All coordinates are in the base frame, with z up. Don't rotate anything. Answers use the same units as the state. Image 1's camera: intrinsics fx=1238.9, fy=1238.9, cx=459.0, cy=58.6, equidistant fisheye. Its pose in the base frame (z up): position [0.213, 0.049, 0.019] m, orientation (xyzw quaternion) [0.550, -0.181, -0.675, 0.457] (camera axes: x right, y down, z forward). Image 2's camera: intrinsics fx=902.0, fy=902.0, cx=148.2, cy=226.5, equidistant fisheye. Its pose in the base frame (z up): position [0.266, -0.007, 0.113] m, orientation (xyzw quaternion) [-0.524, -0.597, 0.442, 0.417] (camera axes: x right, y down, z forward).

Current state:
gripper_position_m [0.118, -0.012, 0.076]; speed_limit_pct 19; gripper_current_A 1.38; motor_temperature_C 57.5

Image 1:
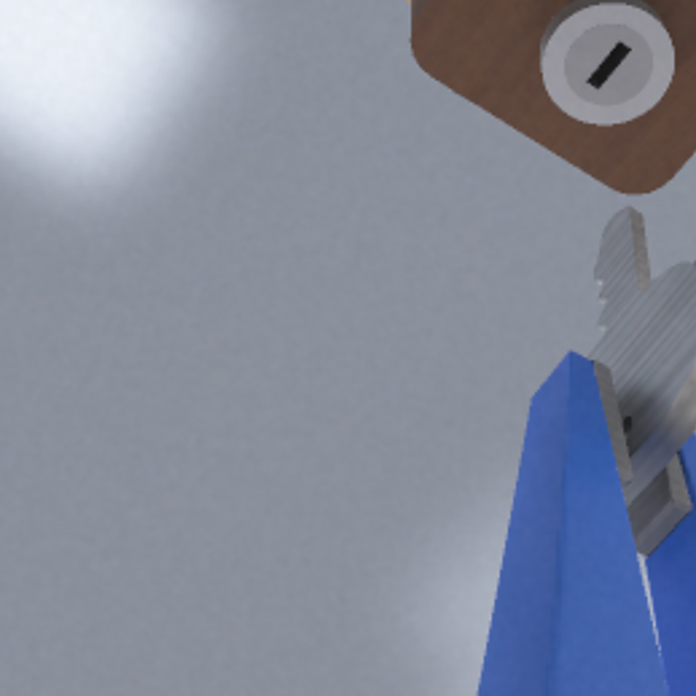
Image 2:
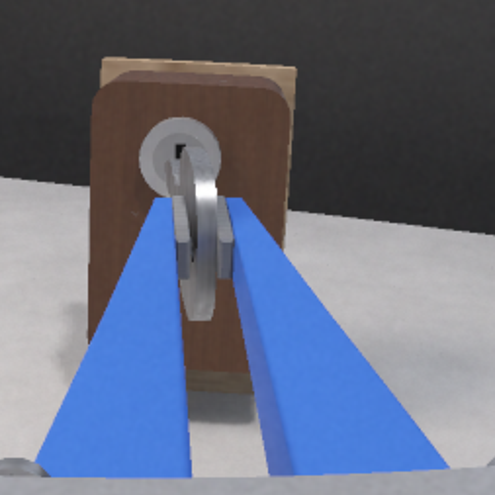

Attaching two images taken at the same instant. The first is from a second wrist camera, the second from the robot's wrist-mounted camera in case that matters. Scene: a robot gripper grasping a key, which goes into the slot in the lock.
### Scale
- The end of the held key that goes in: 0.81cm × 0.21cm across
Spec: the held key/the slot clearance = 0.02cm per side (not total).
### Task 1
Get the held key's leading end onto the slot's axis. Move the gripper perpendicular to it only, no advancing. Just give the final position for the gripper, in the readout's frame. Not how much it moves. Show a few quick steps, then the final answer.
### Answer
Now at [0.118, -0.012, 0.076]
Move by [0.000, 0.000, -0.006]
x: 0.118 + 0.000 = 0.118
y: -0.012 + 0.000 = -0.012
z: 0.076 - 0.006 = 0.070
Answer: [0.118, -0.012, 0.070]

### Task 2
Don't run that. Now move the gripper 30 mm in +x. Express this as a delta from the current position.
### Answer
[0.030, 0.000, 0.000]
